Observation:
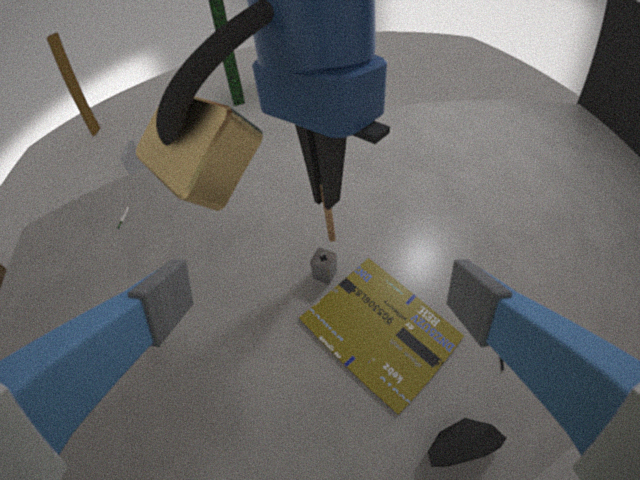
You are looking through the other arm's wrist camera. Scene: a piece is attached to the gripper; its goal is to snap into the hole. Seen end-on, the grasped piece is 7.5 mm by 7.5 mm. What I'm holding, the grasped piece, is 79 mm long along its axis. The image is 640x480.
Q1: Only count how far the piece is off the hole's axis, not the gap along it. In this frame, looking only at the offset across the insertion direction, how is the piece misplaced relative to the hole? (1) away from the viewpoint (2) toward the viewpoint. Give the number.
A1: 1
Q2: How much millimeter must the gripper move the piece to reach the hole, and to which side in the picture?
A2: 11.0 mm to the left
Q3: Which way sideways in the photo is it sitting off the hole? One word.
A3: right
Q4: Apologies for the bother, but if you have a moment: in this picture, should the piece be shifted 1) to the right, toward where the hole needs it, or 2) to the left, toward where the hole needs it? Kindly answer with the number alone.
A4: 2
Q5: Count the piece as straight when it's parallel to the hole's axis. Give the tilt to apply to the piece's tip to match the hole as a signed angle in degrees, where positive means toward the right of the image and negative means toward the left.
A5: -3.2°
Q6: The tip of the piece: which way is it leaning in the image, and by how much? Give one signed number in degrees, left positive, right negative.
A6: -3.2°
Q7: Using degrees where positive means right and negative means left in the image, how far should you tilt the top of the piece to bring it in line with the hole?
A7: 3.2°
